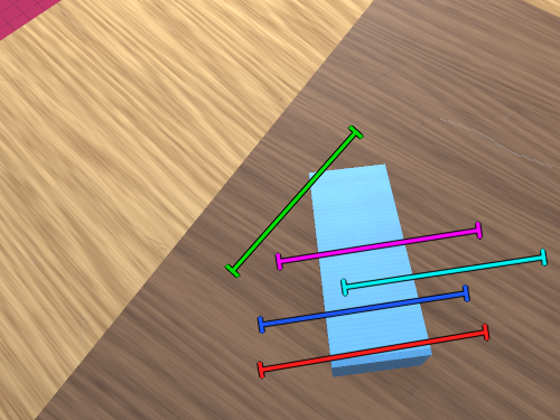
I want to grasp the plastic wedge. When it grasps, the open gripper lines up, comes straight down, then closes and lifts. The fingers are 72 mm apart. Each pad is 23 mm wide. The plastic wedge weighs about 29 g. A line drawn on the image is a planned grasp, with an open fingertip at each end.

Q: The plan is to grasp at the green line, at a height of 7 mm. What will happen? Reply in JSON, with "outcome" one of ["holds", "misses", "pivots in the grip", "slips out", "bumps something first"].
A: {"outcome": "slips out"}
